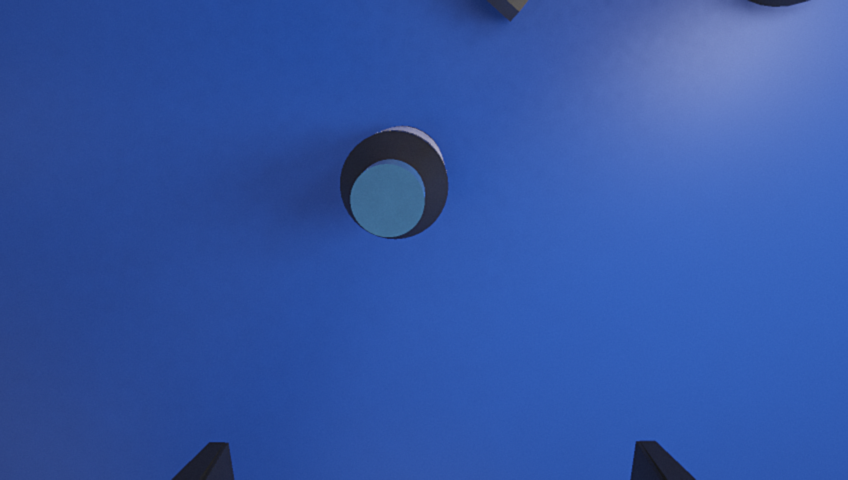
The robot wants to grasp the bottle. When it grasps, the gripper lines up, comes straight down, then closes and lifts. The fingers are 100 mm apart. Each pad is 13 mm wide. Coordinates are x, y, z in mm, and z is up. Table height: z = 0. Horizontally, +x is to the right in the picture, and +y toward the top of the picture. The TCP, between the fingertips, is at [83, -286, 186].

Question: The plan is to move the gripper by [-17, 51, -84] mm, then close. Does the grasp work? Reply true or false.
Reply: true

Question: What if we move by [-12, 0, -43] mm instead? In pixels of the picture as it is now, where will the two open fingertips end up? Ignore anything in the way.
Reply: [249, 366] and [540, 365]

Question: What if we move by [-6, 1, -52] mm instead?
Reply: [276, 351] and [552, 349]

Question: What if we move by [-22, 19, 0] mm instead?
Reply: [131, 398] and [549, 396]
